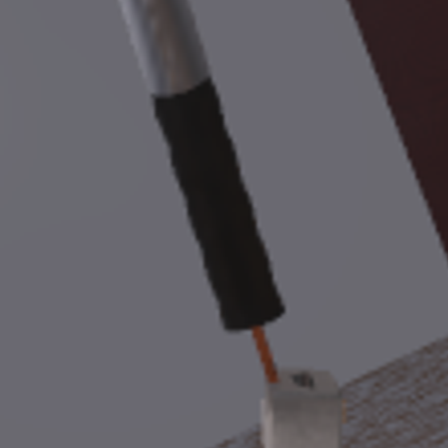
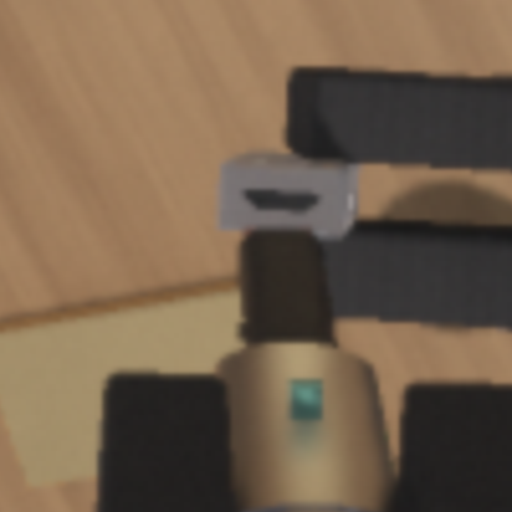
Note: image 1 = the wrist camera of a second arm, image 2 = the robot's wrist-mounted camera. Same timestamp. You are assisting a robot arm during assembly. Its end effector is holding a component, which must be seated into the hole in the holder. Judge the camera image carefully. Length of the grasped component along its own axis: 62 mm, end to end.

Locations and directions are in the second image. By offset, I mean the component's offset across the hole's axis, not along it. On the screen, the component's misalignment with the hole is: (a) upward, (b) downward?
(b) downward
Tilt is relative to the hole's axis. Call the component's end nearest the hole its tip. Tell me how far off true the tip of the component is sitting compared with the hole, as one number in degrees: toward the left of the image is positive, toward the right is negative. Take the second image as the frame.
7°
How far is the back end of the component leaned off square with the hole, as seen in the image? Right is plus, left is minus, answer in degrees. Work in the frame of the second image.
7°
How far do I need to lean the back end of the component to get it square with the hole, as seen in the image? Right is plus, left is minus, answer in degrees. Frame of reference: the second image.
-7°
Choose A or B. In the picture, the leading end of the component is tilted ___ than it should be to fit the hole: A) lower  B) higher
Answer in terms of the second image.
B
